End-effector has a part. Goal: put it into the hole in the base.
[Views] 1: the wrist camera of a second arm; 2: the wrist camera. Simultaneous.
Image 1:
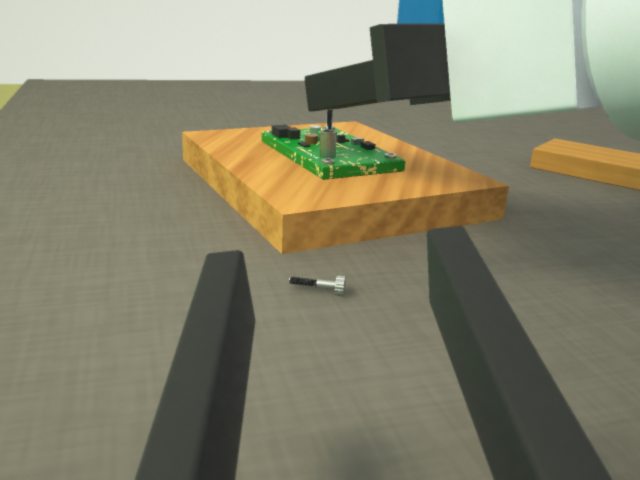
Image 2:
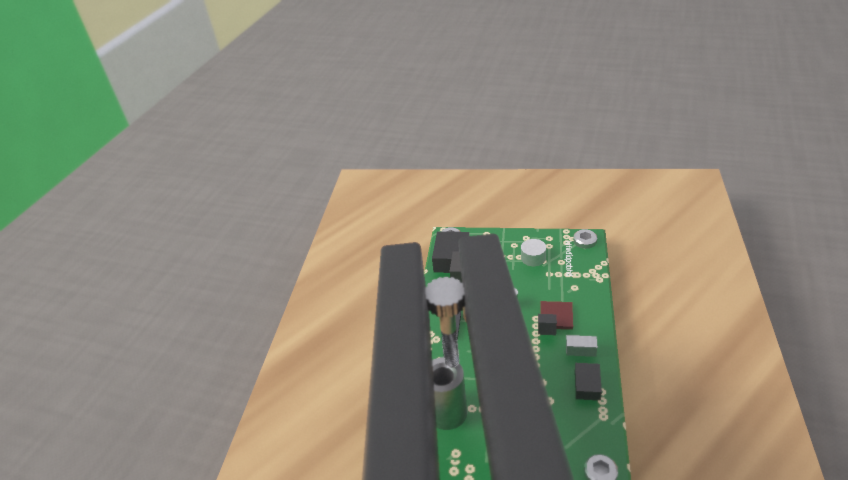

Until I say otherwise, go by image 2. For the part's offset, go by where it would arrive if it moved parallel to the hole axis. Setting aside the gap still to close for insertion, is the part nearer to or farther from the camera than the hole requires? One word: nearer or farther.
farther

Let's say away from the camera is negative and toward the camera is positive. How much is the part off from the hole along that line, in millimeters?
-2.5 mm

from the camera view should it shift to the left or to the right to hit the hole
to the left

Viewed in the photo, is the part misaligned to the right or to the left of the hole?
Right
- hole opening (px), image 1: [328, 131]
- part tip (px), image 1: [328, 129]
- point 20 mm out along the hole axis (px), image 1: [331, 89]
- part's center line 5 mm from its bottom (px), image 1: [329, 119]
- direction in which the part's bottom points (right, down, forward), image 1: [-0.05, 0.92, 0.38]
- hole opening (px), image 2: [442, 374]
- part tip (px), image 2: [451, 362]
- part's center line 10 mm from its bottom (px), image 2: [448, 328]
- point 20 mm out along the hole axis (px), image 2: [433, 302]
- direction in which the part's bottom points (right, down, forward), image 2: [0.09, 0.76, 0.65]
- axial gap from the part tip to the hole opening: 0.2 mm
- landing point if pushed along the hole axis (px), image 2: [451, 362]
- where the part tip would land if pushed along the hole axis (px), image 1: [328, 129]
